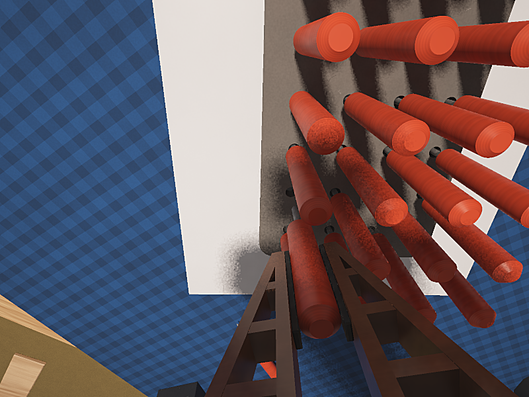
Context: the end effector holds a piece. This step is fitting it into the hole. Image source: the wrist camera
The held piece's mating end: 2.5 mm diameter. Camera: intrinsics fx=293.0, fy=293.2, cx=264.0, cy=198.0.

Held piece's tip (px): (294, 206)
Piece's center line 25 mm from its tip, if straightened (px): (301, 240)
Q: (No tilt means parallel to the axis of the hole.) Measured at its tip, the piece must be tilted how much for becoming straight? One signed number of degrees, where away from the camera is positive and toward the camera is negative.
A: -9°
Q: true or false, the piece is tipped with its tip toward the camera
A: false
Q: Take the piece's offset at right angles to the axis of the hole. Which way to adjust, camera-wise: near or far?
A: Near.
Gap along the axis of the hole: 11 mm
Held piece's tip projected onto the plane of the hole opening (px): (291, 194)
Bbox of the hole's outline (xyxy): [285, 187, 296, 197]
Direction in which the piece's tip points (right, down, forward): [0.02, -0.32, 0.95]
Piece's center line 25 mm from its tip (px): (299, 231)
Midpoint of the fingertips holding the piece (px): (304, 254)
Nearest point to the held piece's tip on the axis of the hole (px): (293, 203)
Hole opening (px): (291, 192)
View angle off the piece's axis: 21 degrees
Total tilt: 9 degrees
